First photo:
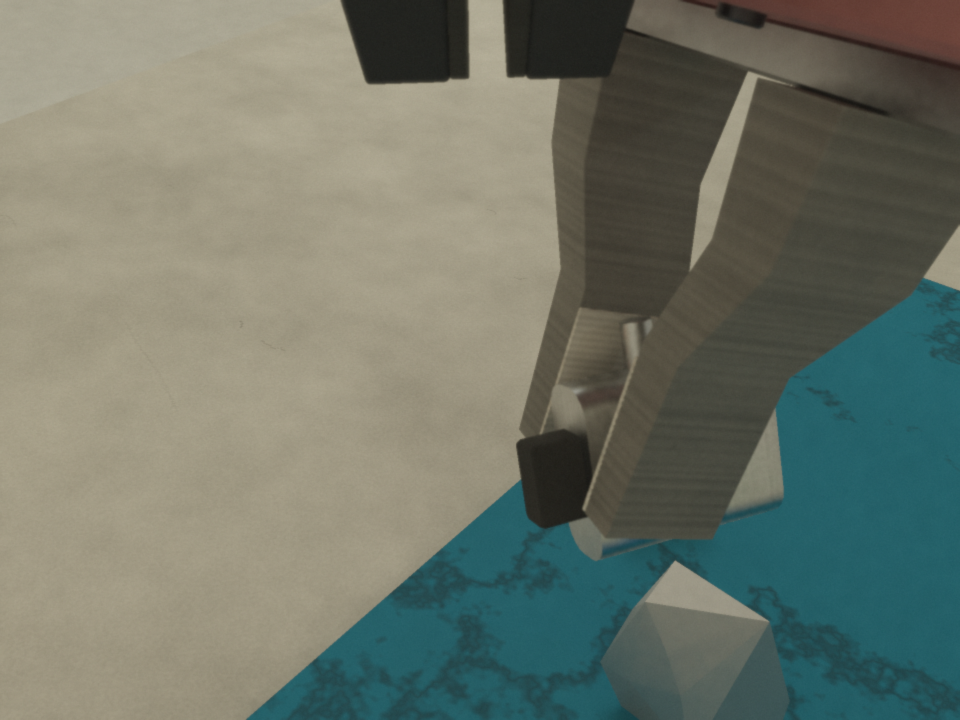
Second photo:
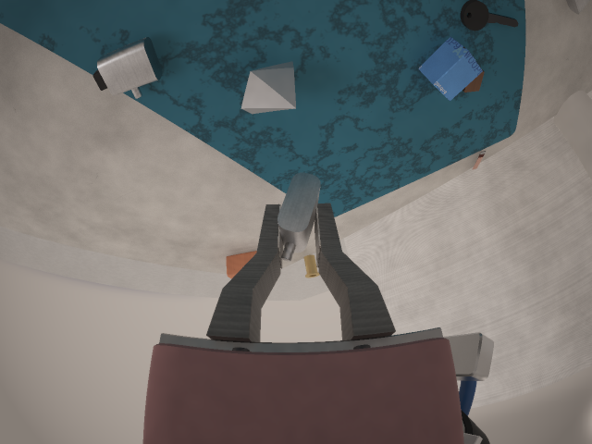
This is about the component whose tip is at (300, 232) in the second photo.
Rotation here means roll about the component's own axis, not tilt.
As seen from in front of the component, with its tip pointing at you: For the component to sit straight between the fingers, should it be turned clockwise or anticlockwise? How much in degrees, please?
18° clockwise
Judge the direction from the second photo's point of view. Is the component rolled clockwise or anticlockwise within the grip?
clockwise
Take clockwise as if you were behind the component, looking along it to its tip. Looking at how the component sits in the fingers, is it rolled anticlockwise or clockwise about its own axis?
clockwise
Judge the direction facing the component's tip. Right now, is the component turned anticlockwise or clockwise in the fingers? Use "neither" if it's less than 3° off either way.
anticlockwise
